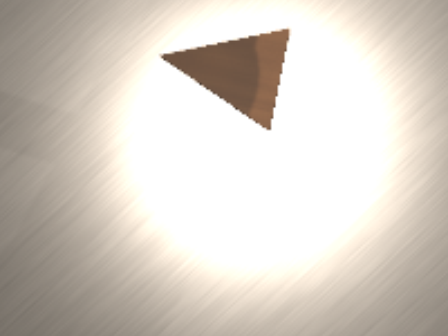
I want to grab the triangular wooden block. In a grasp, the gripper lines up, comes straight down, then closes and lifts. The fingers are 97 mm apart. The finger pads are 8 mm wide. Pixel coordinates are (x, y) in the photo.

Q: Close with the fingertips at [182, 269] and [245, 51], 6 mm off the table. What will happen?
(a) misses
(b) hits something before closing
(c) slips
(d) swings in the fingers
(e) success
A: b
